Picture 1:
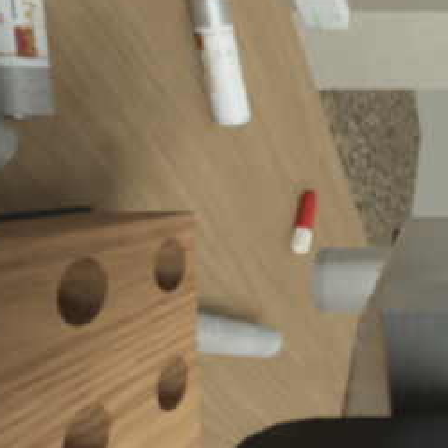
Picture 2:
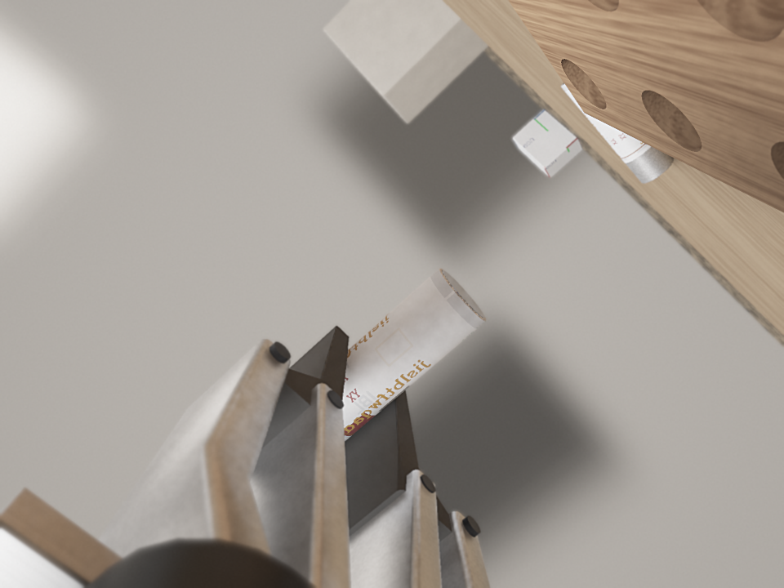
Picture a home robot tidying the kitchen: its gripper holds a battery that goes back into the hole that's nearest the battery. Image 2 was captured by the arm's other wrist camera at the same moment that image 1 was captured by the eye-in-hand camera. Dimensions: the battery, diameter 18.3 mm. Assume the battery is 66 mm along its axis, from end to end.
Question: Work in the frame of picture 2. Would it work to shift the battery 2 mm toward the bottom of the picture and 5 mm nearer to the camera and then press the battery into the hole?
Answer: Yes. It's already straight, so go ahead.
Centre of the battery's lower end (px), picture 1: (321, 279)
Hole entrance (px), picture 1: (83, 291)
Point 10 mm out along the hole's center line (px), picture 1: (120, 291)
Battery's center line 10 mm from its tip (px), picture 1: (356, 279)
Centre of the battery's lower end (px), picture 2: (463, 293)
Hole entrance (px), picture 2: (670, 121)
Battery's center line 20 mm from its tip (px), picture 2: (407, 342)
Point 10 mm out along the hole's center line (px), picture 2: (636, 151)
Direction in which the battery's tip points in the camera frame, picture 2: [0.73, -0.66, -0.20]
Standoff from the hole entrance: 63 mm
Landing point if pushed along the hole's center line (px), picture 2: (661, 120)
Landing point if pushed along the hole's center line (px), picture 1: (96, 281)
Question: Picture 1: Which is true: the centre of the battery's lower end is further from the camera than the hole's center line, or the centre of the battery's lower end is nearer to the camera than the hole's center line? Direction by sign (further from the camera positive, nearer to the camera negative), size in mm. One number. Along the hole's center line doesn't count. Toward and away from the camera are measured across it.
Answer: 5
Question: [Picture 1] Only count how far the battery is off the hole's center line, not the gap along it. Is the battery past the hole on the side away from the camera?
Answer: Yes
